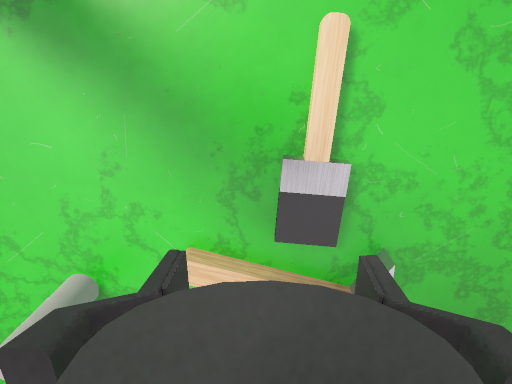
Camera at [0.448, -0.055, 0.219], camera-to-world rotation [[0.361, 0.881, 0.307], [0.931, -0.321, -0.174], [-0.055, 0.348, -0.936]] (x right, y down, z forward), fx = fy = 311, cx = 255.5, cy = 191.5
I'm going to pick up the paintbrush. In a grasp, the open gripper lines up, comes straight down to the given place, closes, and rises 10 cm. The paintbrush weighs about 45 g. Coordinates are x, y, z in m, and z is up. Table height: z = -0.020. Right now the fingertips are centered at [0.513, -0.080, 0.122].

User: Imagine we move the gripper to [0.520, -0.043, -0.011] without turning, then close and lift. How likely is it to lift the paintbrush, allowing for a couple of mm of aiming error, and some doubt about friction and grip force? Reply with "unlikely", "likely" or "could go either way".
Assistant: could go either way

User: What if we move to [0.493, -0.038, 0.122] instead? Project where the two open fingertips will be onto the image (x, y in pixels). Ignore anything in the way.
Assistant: [274, 192] and [466, 195]

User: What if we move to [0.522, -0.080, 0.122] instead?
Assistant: [197, 292] and [361, 298]
